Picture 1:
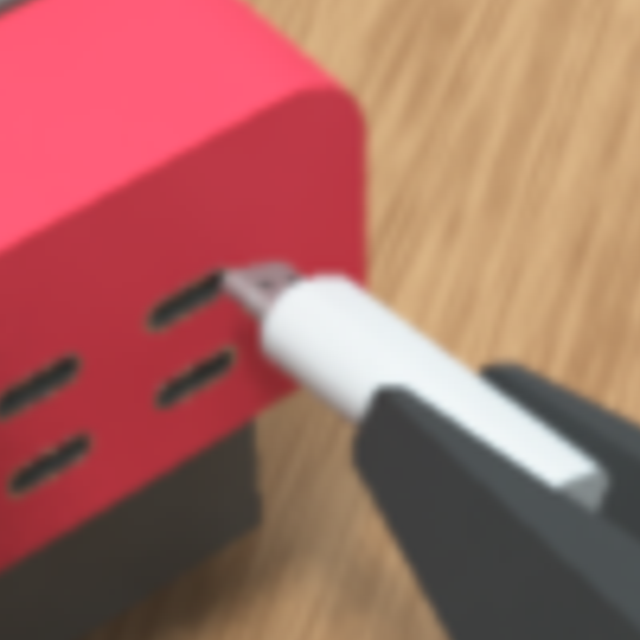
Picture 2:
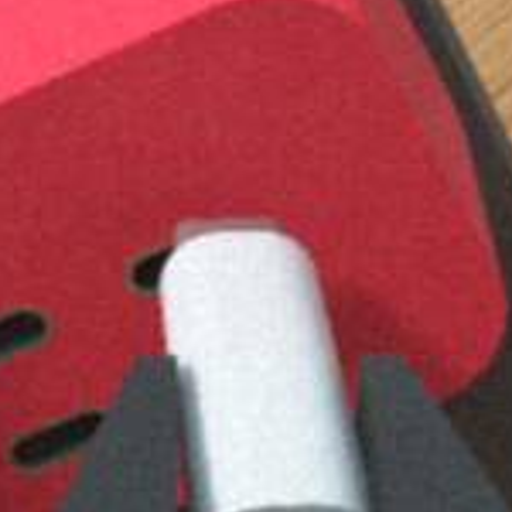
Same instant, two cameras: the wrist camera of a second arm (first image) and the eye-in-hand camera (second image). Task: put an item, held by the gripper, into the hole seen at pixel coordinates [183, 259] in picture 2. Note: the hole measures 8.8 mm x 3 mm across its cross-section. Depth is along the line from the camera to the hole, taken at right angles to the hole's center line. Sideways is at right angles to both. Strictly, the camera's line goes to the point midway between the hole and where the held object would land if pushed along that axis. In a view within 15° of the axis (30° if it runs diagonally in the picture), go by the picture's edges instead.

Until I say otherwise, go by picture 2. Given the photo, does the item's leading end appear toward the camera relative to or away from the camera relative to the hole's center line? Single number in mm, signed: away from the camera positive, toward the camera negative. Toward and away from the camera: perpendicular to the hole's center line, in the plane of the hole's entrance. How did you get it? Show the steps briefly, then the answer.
Picture 2: leading end at [229, 231], hole at [183, 259]
Picture 1: leading end at [251, 275], hole at [187, 300]
Let g be the gap along the axis, d the offset away from picture 2's camera, and s the offset to the right in picture 2
s ≈ 3.5 mm
In picture 2 it looks -2.1 mm out along the axis: 0.55 g + 0.84 d - 0.02 s = -2.1
In picture 1 it looks 2.6 mm out along the axis: 0.82 g + 0.36 d + 0.45 s = 2.6
Solving: g = 3.2 mm, d = -4.5 mm
Answer: -4.5
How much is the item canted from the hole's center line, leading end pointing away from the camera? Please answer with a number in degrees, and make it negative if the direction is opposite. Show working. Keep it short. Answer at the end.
Leading end at [229, 231]
30 mm back along its center line: [272, 470]
If it were straight, that would be at [239, 492]
The difference has a component of 20.1 px toward the camera
At about 12.76 px/mm, that's 20.1 / 12.76 = 1.6 mm
Its rear end leans asin(1.6 / 30) = 3° that way, so its leading end points away from the camera
Answer: 3
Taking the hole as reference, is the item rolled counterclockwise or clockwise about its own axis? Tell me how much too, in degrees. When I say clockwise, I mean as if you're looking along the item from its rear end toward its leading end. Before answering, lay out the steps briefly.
Across its leading end, its midline runs from [174, 233] to [283, 230]
Matched to the hole, that would run from [180, 255] to [278, 208]
So it's rolled about 27° clockwise
Answer: 27° clockwise
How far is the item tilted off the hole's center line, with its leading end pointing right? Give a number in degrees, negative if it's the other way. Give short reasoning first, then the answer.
Leading end at [229, 231]
30 mm back along its center line: [272, 470]
If it were straight, that would be at [239, 492]
The difference has a component of 33.4 px right
At about 16.19 px/mm, that's 33.4 / 16.19 = 2.1 mm
Its rear end leans asin(2.1 / 30) = 4° that way, so its leading end points left
Answer: -4
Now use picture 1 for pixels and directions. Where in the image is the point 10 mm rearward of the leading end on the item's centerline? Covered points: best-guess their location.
[326, 333]
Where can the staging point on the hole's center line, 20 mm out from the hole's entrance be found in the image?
[321, 431]
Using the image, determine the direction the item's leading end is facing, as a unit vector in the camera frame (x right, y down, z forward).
[-0.73, -0.47, 0.49]
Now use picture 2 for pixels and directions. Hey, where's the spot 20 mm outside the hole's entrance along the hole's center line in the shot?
[184, 419]
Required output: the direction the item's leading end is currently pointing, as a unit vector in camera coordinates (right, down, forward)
[-0.07, -0.42, 0.90]
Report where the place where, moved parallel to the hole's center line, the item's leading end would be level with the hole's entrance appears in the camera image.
[228, 209]
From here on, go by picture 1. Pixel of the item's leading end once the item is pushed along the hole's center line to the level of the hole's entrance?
[230, 256]
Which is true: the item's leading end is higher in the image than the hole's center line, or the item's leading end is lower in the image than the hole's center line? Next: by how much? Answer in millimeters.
5.7 mm higher
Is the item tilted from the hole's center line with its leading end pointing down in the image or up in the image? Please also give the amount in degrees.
5° down
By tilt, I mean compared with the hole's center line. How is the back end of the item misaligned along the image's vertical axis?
Tilted up
